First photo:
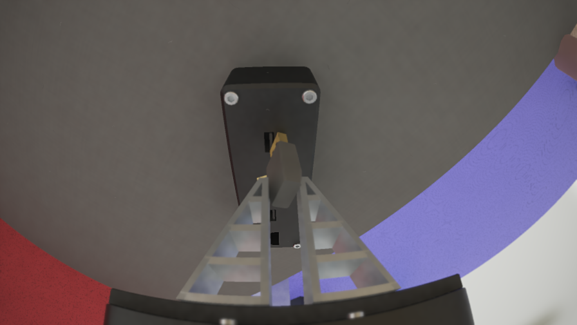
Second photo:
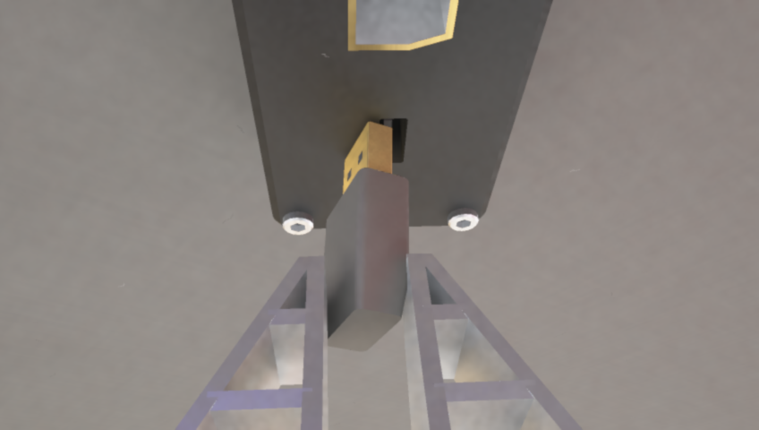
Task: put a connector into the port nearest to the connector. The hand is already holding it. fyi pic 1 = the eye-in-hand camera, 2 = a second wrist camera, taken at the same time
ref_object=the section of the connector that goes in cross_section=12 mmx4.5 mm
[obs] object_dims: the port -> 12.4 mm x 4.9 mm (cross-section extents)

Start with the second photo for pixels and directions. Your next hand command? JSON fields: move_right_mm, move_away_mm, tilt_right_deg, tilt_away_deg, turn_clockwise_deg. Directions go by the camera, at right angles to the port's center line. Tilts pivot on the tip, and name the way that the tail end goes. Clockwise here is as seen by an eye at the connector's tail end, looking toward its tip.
{"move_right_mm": 4.3, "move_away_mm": 0.2, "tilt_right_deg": 4, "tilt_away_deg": 0, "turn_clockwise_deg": -21}
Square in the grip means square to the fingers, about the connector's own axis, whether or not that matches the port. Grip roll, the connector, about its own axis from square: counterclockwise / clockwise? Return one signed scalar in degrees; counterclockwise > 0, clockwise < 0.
-20.6
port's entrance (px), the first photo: [269, 142]
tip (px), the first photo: [277, 142]
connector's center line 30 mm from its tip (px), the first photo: [284, 184]
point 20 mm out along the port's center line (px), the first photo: [268, 168]
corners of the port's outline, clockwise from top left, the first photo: [263, 132], [273, 131], [274, 152], [264, 152]
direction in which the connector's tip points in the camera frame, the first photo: [-0.12, -0.63, 0.77]
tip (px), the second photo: [367, 144]
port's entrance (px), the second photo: [391, 141]
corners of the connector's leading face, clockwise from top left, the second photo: [368, 120], [392, 127], [367, 166], [344, 160]
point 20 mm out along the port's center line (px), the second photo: [399, 237]
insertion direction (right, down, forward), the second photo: [-0.05, -0.84, 0.54]
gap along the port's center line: 0 mm
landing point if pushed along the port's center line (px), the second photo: [367, 142]
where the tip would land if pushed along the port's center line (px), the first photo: [277, 142]
